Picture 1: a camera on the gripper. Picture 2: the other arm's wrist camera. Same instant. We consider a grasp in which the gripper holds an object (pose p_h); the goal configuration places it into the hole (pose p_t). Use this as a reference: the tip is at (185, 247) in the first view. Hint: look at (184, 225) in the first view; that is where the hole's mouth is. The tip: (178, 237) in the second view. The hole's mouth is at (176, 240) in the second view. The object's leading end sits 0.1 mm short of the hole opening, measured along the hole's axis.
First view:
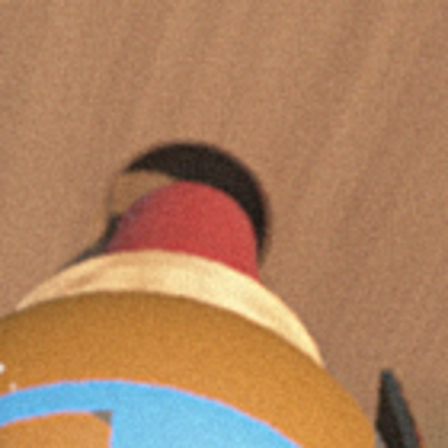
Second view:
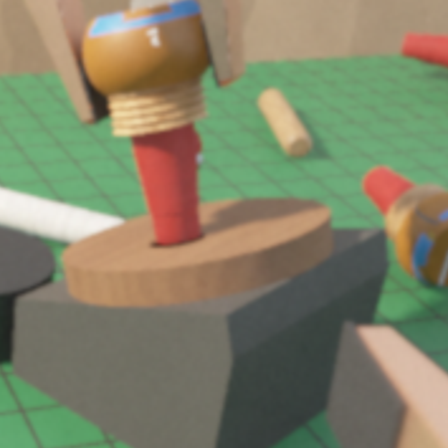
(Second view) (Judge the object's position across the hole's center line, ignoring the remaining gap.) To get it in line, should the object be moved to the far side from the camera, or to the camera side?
To the camera side, 2.0 mm.

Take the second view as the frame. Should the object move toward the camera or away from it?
toward

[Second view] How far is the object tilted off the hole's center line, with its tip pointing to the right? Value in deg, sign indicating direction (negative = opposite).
0

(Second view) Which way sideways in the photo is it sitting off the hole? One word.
right

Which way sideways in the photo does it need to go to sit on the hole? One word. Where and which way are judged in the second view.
left

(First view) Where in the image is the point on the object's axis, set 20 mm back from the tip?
(167, 345)

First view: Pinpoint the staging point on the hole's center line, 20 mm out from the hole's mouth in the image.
(166, 320)

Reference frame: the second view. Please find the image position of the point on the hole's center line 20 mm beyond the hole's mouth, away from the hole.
(165, 168)

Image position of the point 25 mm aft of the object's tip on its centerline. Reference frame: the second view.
(164, 147)

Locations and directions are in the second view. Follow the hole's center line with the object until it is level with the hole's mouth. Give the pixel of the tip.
(179, 238)

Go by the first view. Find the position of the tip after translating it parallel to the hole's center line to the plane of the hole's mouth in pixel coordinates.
(185, 247)

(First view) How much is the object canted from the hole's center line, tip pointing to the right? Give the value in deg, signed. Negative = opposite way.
0

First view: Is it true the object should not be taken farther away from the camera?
Yes
